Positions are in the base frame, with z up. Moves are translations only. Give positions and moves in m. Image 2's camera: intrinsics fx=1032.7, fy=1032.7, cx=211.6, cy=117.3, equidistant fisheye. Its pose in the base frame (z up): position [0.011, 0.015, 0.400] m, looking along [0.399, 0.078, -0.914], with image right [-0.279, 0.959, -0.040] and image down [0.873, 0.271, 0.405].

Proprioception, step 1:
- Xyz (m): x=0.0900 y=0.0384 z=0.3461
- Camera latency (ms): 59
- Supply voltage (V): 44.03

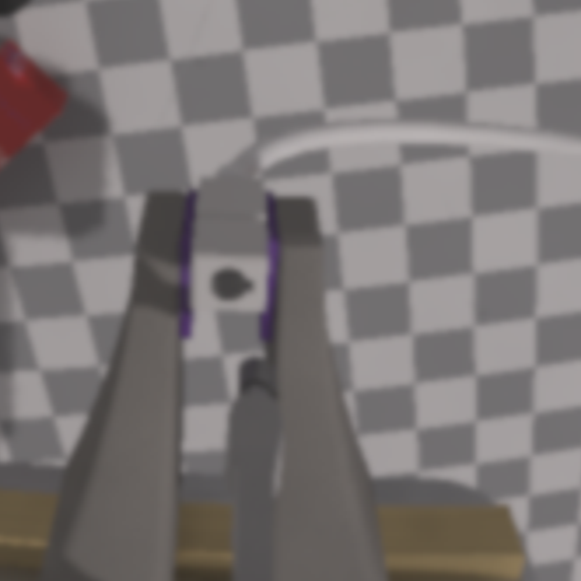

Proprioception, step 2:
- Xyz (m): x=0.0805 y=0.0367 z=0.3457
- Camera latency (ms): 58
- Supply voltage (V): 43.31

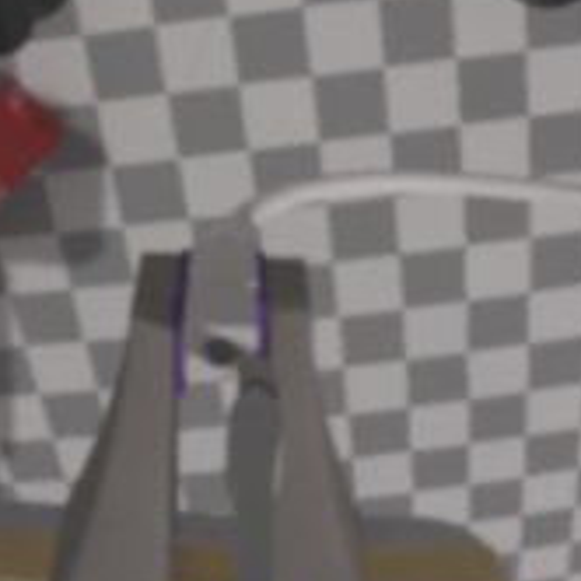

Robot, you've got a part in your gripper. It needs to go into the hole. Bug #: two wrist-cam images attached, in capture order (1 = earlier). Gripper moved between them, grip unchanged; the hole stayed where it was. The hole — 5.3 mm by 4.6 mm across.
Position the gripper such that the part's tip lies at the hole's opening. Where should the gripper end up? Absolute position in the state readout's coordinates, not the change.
x=0.0803 y=0.0322 z=0.3444

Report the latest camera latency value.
58 ms
